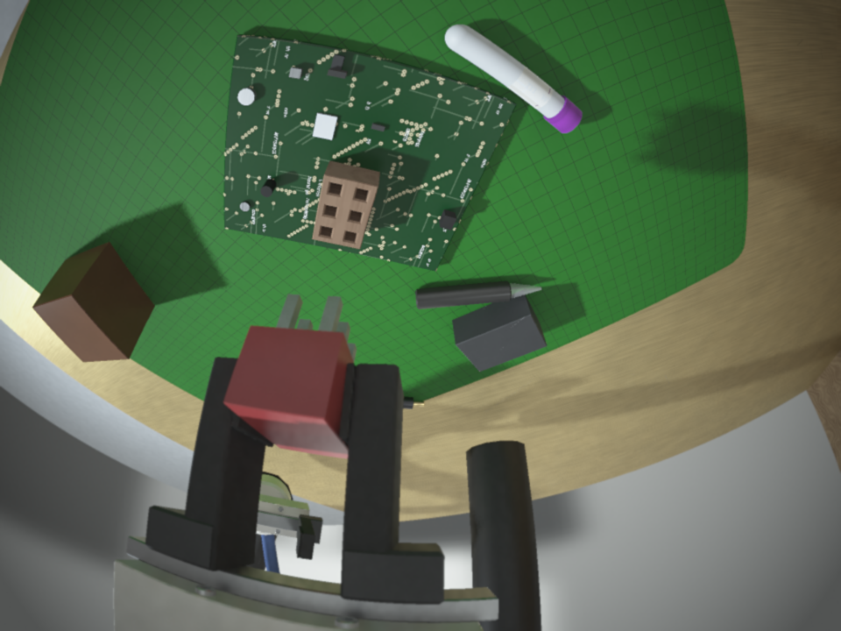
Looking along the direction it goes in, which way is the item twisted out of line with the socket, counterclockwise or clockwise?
It's twisted 19° counterclockwise out of line.
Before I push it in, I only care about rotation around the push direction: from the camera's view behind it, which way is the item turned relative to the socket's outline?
Counterclockwise
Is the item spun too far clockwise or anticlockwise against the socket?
anticlockwise
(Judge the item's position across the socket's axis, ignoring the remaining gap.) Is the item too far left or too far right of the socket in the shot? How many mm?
Right, 1.3 mm
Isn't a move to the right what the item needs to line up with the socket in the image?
No
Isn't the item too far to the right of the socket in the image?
Yes
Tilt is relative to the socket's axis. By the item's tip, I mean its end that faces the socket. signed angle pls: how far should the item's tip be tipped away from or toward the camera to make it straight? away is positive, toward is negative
+8°
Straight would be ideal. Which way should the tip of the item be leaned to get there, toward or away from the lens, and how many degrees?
Away from the lens, 8°
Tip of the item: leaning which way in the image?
Right
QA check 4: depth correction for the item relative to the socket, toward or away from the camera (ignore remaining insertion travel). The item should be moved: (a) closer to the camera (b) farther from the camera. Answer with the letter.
b
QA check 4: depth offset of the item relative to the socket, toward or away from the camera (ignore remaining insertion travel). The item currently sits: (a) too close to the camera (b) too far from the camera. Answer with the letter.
a
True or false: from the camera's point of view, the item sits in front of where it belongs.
True
